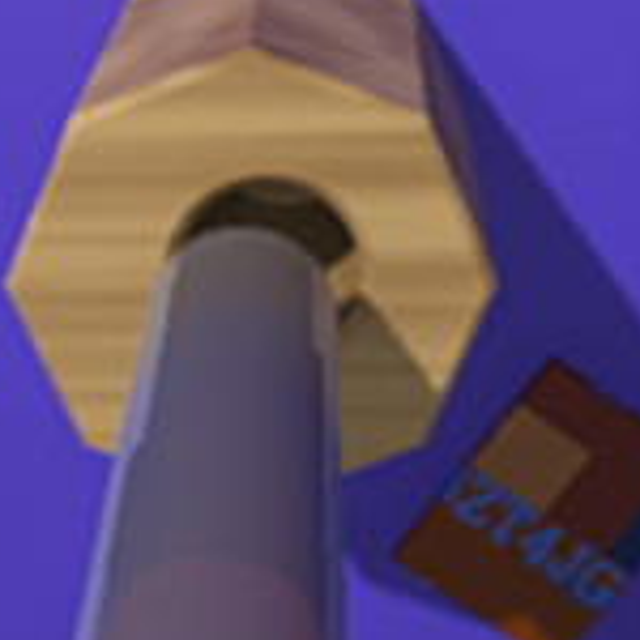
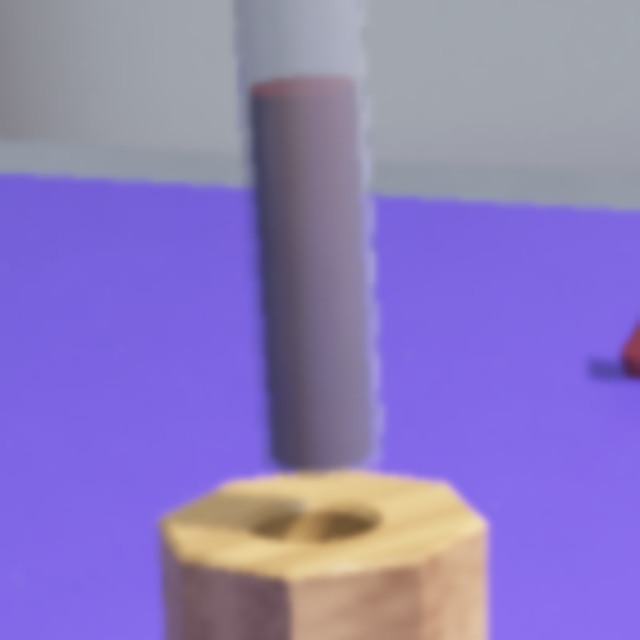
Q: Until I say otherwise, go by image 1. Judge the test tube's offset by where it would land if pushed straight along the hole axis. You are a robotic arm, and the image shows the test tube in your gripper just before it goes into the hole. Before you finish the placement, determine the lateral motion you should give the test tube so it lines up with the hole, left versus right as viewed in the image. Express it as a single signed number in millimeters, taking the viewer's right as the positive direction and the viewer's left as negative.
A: +3 mm
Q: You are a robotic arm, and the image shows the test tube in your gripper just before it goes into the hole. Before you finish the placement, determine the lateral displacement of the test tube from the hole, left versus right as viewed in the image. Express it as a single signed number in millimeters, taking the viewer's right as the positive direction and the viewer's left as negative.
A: -3 mm
